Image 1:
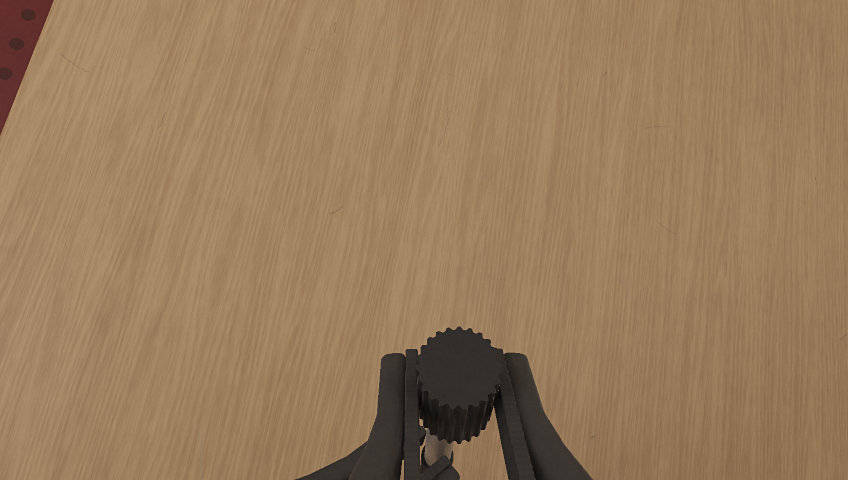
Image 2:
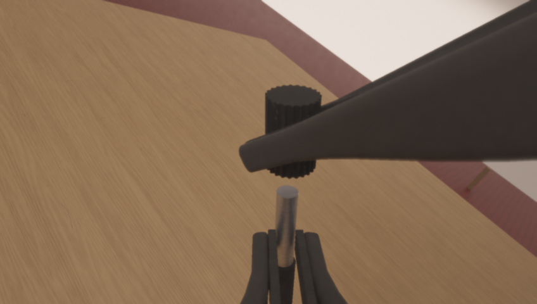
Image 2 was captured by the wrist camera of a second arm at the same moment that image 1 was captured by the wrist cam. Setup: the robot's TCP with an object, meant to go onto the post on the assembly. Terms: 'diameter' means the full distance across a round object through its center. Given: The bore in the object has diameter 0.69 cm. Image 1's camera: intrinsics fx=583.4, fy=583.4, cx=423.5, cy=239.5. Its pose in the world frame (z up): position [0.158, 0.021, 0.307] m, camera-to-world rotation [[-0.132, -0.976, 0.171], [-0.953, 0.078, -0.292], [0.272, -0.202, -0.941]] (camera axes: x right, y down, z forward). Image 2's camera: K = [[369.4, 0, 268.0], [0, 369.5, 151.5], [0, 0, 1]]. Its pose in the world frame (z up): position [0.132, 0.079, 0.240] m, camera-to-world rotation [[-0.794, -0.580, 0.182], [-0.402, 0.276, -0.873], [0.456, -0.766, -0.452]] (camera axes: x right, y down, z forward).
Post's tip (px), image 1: (442, 422)
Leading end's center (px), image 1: (454, 406)
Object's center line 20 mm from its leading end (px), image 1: (458, 369)
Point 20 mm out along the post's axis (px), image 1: (448, 390)
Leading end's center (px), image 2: (290, 164)
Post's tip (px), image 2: (287, 191)
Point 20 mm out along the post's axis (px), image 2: (291, 131)
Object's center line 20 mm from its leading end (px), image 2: (293, 100)
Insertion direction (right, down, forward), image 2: [-0.02, 0.87, 0.49]
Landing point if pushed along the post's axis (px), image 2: (288, 187)
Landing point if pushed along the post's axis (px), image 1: (452, 418)
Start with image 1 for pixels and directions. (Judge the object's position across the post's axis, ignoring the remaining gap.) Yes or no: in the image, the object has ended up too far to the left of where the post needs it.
No
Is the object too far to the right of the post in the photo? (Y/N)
Y
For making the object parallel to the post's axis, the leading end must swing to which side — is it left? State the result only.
Yes
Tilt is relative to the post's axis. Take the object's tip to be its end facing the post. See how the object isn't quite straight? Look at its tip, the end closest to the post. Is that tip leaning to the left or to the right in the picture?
Right
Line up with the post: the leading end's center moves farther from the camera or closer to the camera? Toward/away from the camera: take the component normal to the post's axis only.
Closer
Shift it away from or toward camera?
Toward
